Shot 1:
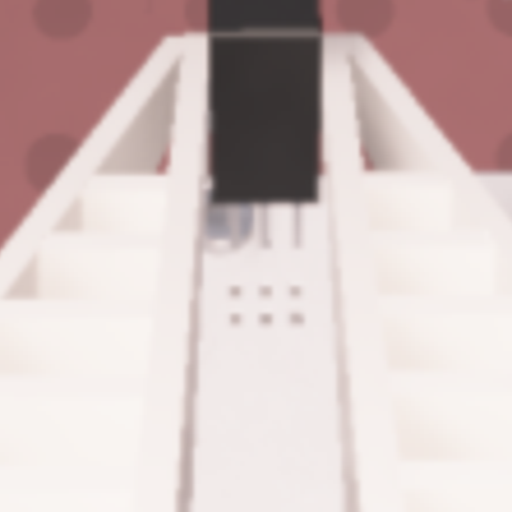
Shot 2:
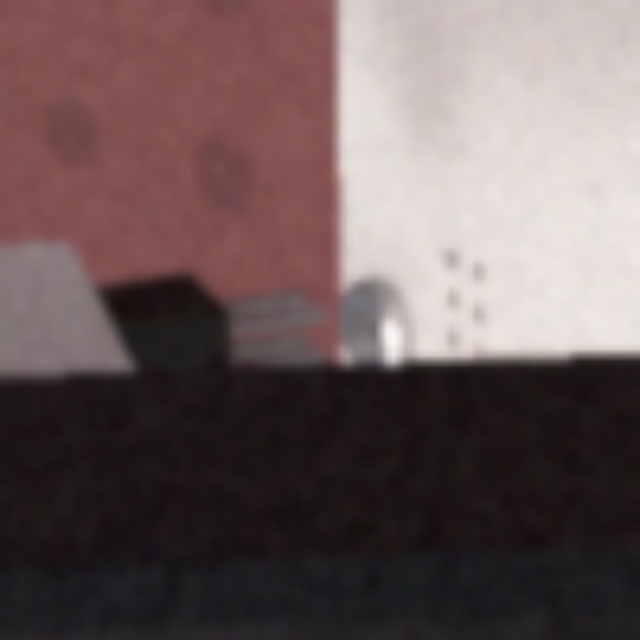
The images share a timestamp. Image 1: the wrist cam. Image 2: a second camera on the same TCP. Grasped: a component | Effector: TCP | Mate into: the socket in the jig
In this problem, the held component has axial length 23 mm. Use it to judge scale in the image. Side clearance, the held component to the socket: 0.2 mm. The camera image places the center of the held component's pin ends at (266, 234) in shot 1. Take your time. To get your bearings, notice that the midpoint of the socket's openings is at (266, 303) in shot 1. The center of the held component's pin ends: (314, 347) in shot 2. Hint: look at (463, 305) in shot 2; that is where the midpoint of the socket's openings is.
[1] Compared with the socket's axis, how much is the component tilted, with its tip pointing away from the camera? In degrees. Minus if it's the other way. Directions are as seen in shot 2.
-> -11

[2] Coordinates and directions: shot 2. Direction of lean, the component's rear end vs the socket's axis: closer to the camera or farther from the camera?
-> farther
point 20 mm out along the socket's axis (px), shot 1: (265, 163)
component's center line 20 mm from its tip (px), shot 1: (264, 40)
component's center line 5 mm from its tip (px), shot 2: (230, 360)
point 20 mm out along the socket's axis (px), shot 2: (166, 387)
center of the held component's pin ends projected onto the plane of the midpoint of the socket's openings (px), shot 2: (463, 306)
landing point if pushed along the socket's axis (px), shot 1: (266, 304)

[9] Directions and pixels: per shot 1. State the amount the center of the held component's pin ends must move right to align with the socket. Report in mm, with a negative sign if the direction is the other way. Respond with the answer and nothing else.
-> 0.0
